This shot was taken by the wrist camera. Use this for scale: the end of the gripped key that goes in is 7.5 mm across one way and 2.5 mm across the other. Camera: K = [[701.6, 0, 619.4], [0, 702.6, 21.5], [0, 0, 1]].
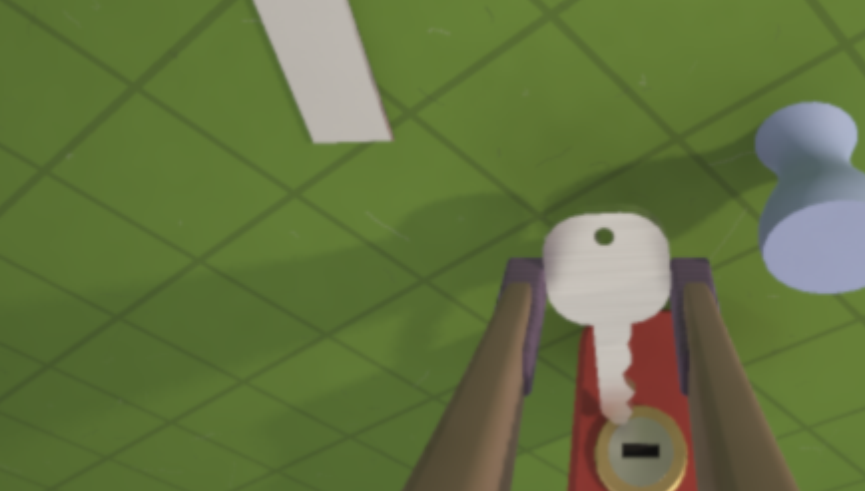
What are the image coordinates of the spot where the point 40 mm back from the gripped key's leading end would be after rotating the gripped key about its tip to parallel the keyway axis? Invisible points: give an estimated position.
(615, 305)
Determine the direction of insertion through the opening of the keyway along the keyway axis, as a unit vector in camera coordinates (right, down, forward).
[0.03, 0.83, 0.56]
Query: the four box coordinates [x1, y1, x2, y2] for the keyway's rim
[621, 443, 659, 458]
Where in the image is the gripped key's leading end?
(620, 419)
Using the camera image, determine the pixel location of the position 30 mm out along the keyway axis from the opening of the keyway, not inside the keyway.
(639, 370)
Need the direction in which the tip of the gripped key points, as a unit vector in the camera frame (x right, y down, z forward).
[0.07, 0.96, 0.25]
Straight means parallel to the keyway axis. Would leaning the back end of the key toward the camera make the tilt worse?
No
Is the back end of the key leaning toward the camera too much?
No
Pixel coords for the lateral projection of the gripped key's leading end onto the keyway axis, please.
(640, 446)
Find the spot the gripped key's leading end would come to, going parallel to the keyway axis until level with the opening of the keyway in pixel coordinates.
(621, 424)
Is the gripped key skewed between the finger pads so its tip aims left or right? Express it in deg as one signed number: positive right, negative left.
+4
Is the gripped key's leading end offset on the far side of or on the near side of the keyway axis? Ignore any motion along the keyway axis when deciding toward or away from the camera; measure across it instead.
far side
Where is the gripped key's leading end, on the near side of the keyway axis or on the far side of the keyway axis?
far side
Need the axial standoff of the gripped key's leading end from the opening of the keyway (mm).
2.0 mm
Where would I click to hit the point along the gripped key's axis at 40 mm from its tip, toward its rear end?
(606, 252)
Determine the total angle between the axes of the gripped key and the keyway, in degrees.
19 deg
